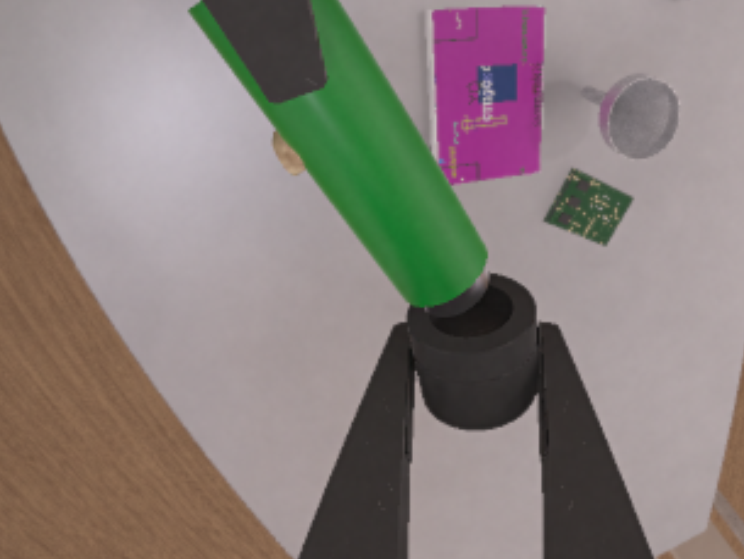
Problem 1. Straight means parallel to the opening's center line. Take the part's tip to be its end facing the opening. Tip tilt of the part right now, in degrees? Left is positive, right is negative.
-20°
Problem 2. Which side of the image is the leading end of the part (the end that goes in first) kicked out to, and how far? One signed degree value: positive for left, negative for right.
-20°
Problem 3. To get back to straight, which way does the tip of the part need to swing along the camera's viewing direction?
Toward the camera
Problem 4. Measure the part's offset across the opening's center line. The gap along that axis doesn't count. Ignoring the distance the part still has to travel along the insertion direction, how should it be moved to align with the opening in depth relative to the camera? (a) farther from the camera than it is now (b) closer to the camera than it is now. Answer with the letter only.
b
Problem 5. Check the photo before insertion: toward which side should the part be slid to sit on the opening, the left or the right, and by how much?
The right, 2.5 mm
